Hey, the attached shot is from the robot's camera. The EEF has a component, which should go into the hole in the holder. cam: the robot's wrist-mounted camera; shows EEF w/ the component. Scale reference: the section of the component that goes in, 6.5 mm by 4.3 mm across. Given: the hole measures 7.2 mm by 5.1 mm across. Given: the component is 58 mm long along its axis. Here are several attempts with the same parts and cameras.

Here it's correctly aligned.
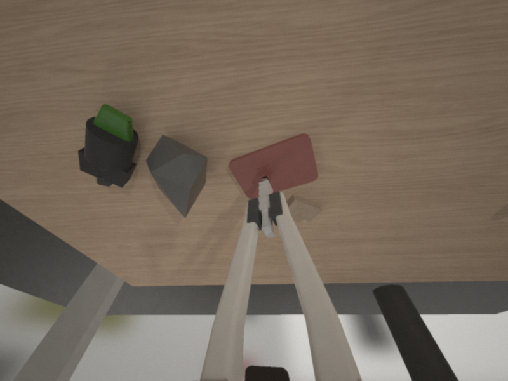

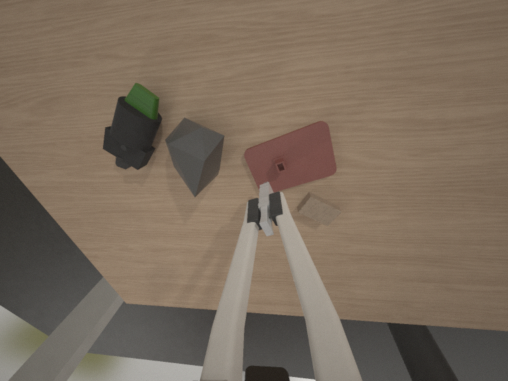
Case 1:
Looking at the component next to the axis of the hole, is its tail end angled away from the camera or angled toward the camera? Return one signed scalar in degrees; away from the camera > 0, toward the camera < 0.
3
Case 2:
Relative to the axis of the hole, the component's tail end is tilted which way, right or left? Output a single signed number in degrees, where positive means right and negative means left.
2
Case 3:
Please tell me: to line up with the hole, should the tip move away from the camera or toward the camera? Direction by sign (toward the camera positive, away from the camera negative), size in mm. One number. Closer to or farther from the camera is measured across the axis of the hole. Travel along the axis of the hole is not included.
15.9
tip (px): [266, 184]
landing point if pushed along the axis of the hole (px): [267, 182]

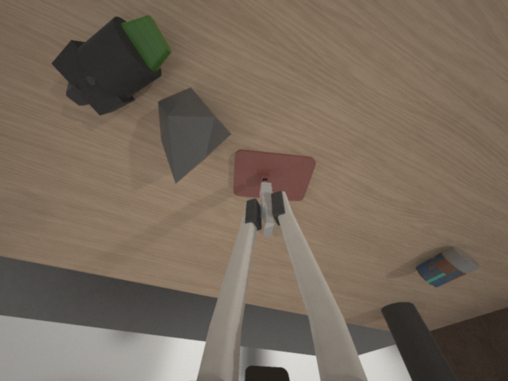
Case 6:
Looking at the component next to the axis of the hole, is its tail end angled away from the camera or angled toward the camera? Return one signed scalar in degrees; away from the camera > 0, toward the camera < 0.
0
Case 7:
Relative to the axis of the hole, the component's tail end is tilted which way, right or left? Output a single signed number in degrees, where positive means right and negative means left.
0
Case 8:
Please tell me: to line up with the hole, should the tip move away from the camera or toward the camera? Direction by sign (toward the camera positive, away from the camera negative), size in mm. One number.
-0.2
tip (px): [264, 183]
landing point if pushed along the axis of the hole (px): [264, 181]

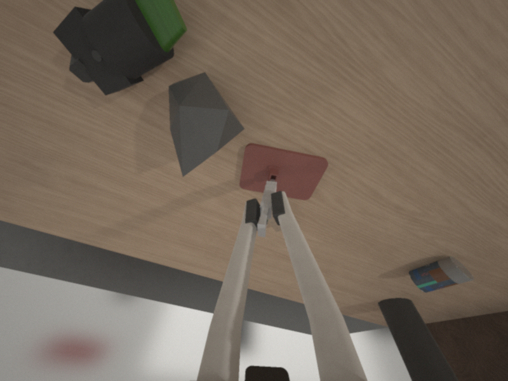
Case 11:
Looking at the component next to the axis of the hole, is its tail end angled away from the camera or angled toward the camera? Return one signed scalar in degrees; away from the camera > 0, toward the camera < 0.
-2
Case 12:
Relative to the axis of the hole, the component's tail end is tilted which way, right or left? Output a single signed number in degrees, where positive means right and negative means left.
-8
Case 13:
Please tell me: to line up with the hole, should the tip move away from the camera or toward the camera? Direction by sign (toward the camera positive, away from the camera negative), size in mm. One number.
1.8
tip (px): [272, 182]
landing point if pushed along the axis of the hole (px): [272, 180]

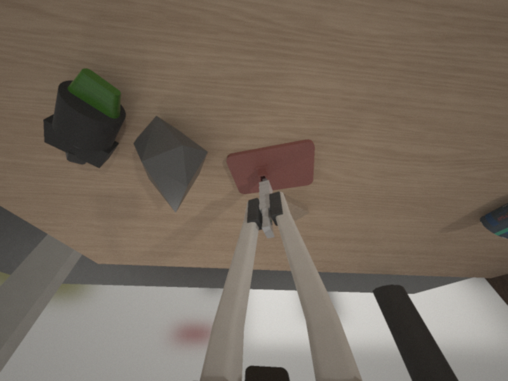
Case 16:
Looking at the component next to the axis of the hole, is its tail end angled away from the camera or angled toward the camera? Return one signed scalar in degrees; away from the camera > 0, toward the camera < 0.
-6
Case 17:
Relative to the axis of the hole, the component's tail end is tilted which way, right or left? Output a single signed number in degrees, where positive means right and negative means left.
0
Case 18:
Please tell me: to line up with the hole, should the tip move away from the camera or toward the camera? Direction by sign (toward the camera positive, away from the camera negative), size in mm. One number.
2.5
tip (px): [265, 181]
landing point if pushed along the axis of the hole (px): [265, 180]

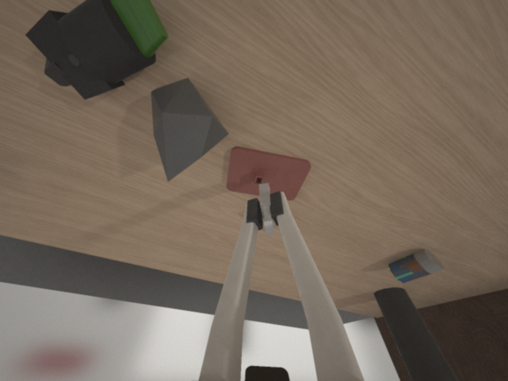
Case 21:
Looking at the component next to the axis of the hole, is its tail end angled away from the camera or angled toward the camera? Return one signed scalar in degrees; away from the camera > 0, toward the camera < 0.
-9
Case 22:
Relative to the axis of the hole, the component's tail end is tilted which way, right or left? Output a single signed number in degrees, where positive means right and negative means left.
2
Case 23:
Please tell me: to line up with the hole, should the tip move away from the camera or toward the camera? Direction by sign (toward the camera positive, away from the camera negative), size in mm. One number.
2.0
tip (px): [264, 185]
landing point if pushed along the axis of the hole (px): [264, 182]

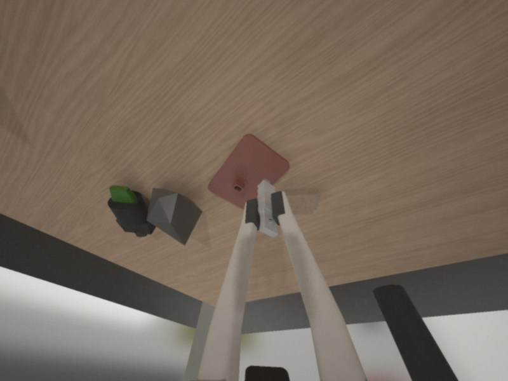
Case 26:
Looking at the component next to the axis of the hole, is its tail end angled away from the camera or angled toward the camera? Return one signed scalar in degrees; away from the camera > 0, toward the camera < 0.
1
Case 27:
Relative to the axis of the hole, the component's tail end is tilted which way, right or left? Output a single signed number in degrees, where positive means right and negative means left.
2
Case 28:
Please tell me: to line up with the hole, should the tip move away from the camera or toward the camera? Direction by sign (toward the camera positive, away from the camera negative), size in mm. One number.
-14.8
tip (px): [265, 181]
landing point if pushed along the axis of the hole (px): [265, 180]

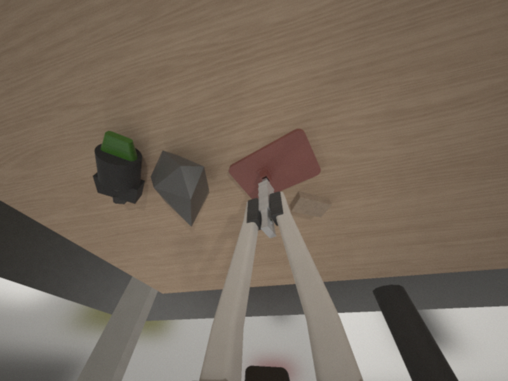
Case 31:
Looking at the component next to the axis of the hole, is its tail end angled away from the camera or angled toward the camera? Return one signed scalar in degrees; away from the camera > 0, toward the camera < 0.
0
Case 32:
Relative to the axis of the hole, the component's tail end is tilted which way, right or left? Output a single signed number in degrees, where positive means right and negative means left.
0
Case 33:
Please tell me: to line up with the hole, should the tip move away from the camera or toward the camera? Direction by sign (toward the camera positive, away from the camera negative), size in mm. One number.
-0.1
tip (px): [265, 181]
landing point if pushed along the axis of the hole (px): [265, 179]
